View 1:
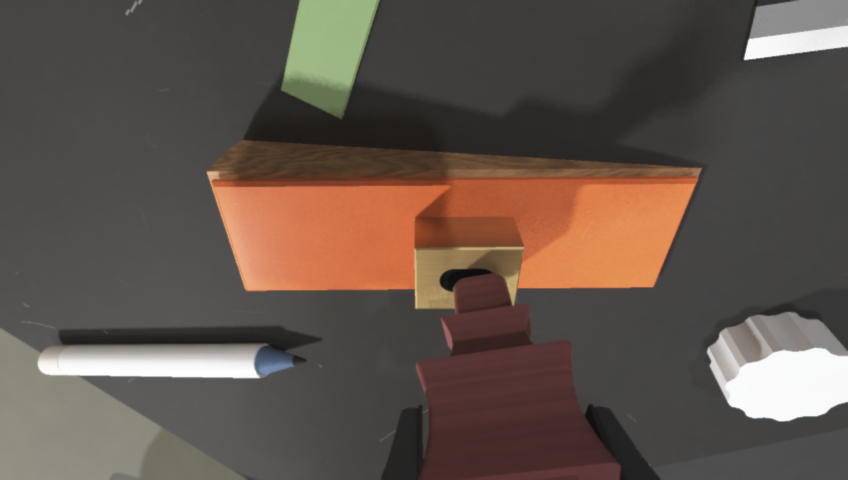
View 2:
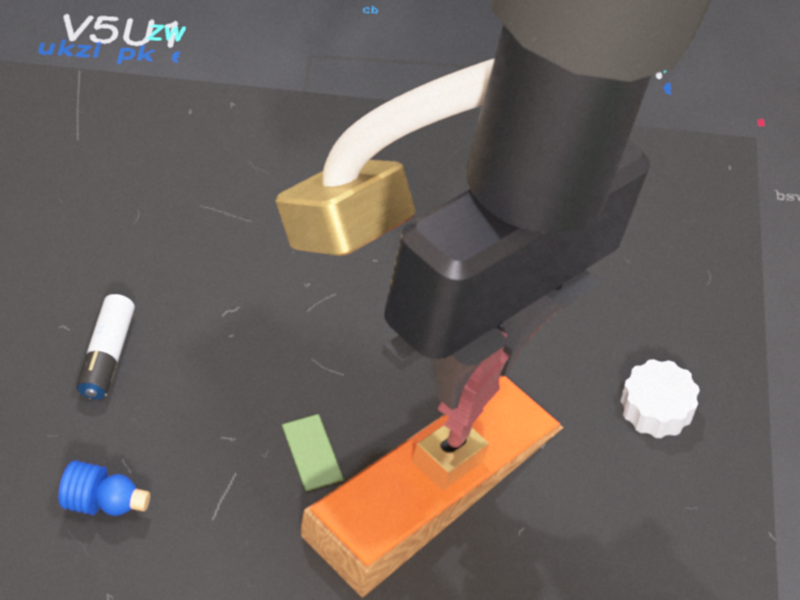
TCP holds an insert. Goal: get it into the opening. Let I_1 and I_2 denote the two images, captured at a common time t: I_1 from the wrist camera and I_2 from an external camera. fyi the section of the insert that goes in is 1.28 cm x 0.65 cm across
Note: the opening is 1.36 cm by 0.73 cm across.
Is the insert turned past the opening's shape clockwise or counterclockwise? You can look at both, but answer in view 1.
counterclockwise
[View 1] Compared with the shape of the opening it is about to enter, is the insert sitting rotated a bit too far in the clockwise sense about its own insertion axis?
No
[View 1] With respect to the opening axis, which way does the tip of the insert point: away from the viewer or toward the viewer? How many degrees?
away, 1 degree
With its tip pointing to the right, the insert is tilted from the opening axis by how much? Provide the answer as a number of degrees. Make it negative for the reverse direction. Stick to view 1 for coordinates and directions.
0
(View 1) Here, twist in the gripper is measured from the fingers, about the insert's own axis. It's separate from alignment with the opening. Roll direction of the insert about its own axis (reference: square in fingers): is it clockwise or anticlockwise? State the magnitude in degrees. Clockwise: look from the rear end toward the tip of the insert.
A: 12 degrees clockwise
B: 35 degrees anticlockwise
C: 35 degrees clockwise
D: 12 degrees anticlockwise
D
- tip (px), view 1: (479, 285)
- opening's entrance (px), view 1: (467, 280)
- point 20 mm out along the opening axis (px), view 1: (476, 344)
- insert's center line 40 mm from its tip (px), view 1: (508, 448)
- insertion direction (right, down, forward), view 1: [-0.01, -0.57, 0.82]
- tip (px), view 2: (458, 436)
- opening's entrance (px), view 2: (453, 442)
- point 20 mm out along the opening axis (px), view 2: (462, 414)
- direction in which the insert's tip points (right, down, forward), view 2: [-0.14, 0.68, 0.72]
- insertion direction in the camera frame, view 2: [-0.15, 0.68, 0.72]
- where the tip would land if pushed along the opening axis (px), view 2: (457, 439)
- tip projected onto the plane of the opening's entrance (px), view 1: (478, 280)
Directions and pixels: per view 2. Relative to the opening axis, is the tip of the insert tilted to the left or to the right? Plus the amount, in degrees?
right, 1 degree
